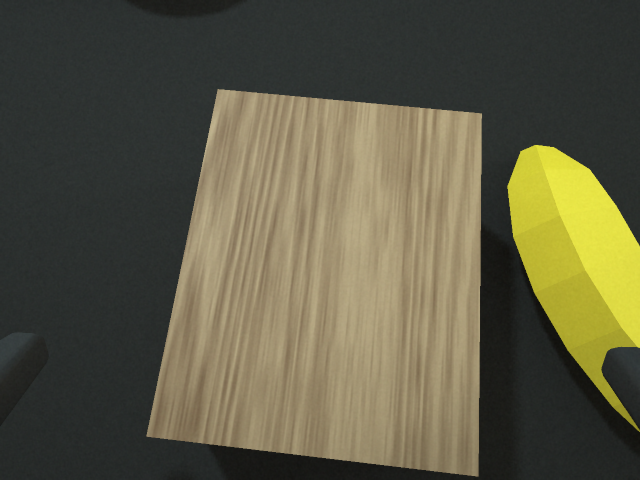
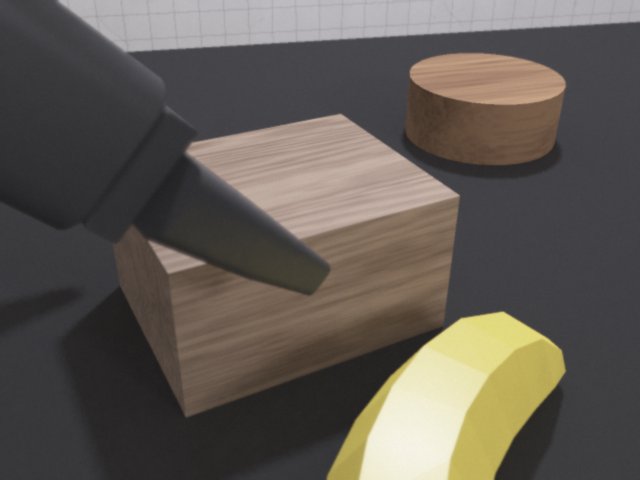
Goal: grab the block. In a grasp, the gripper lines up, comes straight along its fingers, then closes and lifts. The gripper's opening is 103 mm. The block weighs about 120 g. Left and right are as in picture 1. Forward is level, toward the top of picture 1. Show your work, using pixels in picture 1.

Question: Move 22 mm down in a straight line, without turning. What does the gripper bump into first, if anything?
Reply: Path of the gripper's tip: (323, 353) to (323, 364)
Height above the table: 49 mm to 27 mm
Nothing is in the way.
Answer: Nothing
